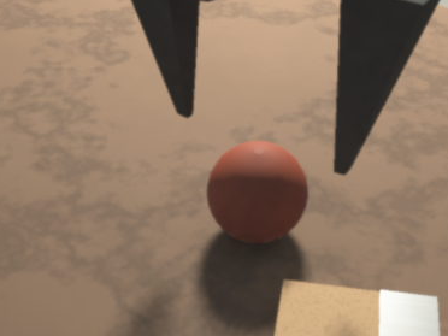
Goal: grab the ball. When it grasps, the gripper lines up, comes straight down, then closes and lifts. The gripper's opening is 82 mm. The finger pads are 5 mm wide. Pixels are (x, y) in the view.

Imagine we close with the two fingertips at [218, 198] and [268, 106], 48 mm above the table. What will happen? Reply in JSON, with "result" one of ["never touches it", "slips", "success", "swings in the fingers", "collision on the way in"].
{"result": "slips"}
